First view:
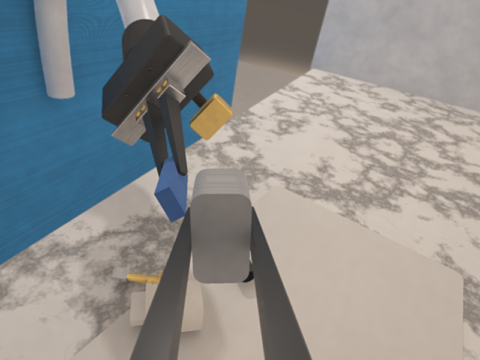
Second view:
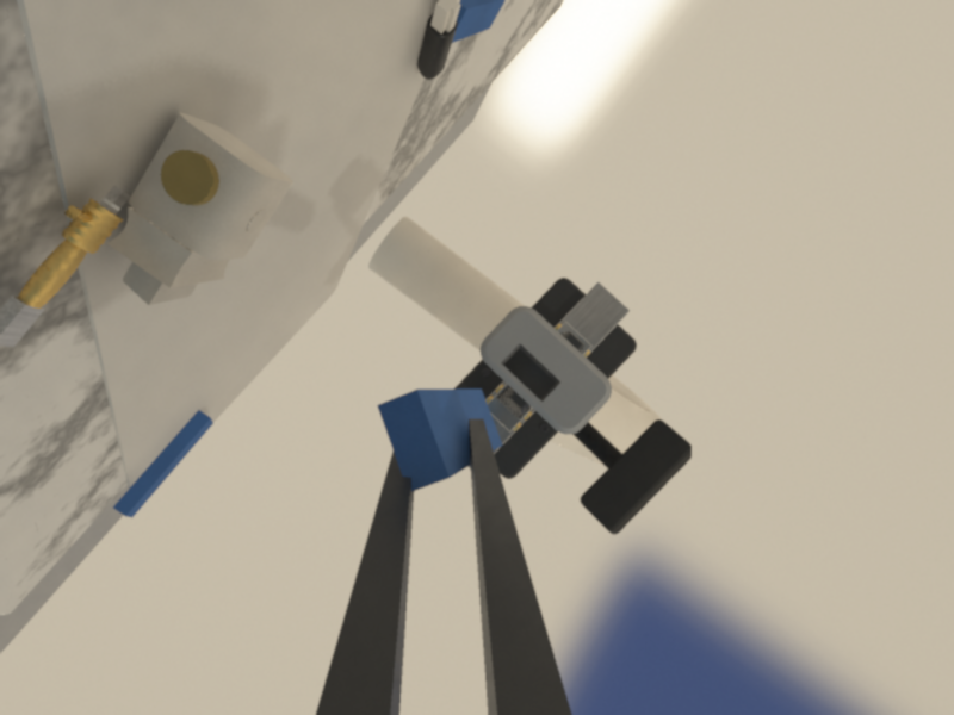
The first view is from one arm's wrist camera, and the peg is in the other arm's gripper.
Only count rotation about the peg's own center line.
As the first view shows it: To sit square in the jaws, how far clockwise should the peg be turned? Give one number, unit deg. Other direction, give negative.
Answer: -21
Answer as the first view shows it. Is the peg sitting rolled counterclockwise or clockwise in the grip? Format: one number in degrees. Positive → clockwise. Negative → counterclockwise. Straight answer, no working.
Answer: +21
